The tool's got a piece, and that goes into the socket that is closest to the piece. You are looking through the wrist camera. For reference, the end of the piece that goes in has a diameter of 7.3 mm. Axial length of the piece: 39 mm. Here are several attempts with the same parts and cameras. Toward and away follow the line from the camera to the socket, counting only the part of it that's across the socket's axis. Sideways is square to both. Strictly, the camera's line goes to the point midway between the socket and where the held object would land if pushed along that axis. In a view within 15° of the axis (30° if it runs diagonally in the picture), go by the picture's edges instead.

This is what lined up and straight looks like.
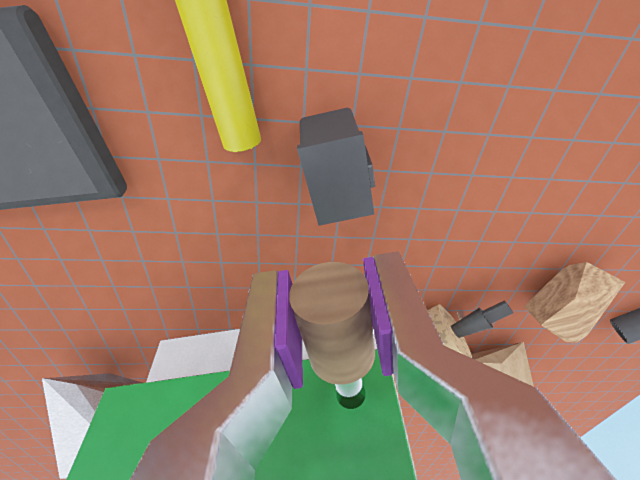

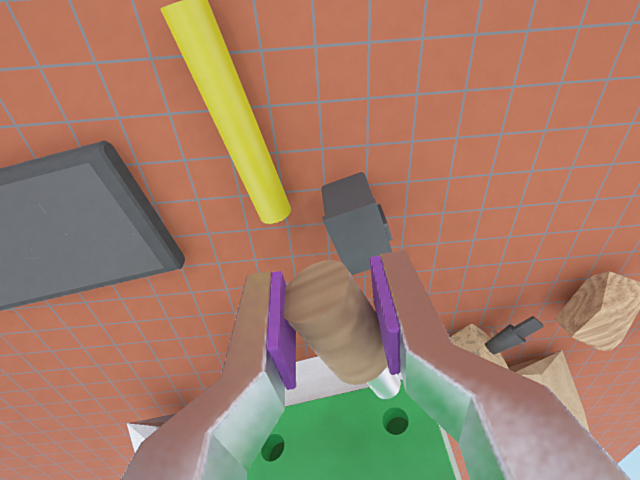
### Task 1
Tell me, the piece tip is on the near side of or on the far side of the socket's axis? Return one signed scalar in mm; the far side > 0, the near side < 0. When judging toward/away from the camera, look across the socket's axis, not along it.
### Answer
-4

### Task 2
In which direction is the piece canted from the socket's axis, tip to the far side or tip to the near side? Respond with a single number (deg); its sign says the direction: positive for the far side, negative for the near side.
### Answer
-5

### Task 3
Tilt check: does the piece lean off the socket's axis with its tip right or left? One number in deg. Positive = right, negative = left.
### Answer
10
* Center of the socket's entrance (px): x=395, y=420
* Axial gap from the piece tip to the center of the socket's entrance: 29 mm

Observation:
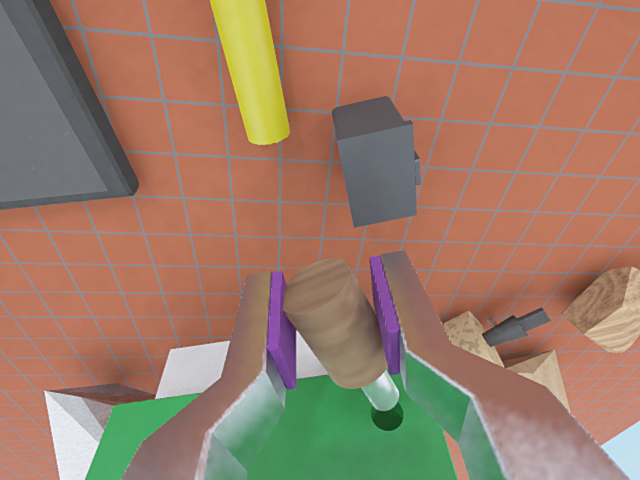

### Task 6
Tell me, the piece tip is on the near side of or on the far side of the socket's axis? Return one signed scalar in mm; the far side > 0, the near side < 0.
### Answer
2

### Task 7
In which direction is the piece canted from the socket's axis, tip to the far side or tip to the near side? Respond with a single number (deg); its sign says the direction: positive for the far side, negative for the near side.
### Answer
-10

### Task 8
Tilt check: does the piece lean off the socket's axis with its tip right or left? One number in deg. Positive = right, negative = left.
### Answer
19
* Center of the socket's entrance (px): x=386, y=413
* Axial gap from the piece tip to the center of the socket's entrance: 5 mm

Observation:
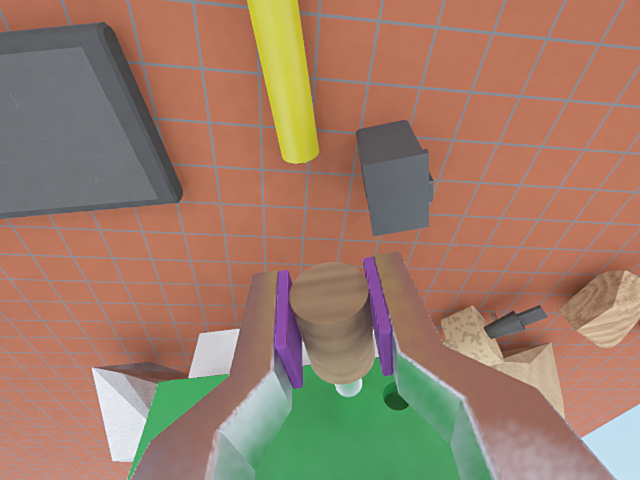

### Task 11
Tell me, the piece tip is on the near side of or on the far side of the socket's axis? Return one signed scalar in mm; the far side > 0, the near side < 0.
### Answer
-1

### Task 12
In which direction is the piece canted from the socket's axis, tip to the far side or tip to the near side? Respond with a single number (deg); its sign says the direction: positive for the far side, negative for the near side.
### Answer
-2

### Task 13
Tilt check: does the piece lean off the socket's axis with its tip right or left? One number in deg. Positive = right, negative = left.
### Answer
0
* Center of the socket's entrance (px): x=396, y=395
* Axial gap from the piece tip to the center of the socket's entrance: 13 mm

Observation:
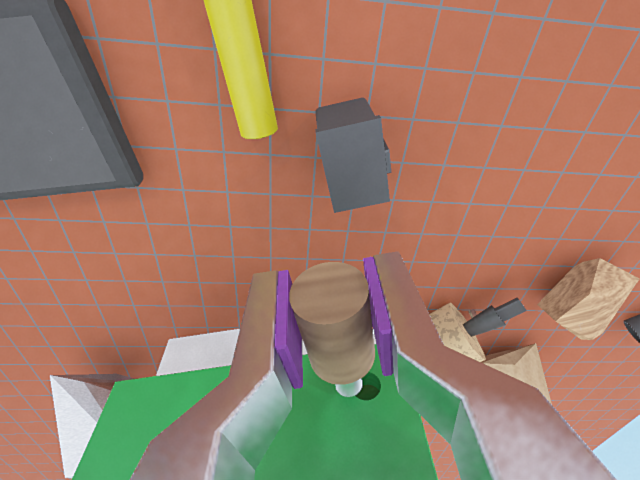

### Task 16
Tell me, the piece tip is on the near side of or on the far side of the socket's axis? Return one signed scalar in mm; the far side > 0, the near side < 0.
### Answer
0

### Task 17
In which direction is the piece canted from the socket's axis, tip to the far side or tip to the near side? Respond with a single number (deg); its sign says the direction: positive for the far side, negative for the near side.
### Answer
2
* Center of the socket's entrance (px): x=365, y=385
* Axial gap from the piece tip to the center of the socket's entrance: 3 mm

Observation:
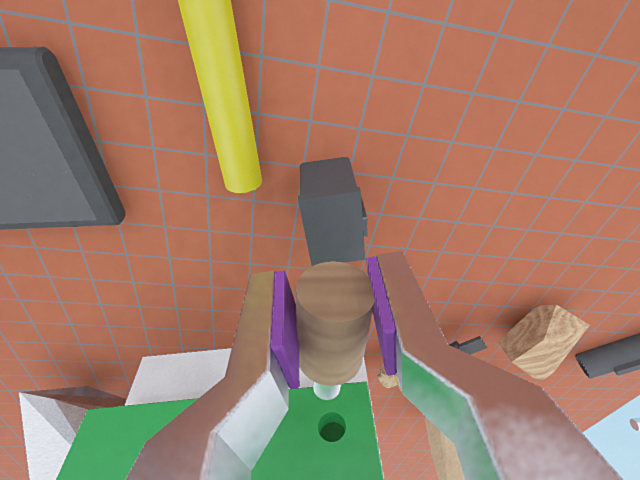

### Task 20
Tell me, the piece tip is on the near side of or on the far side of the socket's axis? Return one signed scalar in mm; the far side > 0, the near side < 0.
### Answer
3

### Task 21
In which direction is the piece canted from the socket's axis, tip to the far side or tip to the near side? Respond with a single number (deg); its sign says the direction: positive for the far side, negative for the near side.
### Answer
0

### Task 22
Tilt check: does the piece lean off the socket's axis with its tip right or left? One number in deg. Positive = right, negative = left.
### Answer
-7
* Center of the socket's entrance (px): x=331, y=426
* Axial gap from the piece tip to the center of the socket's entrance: 18 mm

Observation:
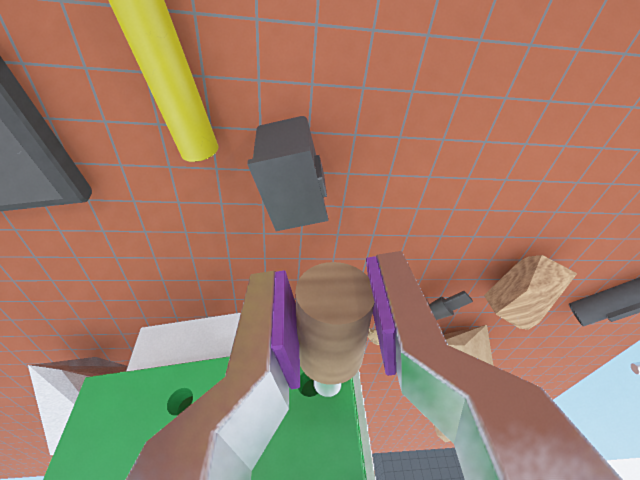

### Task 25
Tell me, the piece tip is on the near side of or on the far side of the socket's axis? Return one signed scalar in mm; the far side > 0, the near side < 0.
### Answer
-7

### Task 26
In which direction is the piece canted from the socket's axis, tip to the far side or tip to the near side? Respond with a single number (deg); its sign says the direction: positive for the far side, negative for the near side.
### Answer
0

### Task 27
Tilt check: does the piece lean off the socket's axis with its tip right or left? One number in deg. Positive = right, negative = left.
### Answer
-11
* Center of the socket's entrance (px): x=310, y=382
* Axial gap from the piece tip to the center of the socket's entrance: 11 mm

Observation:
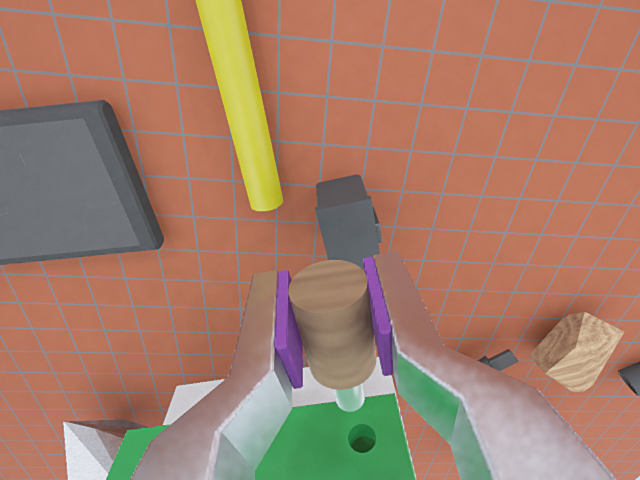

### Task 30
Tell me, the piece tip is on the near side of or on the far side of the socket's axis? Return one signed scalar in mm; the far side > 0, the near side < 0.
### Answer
-1

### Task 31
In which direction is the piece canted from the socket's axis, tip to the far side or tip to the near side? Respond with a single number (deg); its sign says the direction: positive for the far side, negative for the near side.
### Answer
0

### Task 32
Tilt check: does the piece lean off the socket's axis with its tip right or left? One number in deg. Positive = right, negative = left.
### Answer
0
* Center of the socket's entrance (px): x=362, y=437
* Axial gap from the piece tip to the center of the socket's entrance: 22 mm
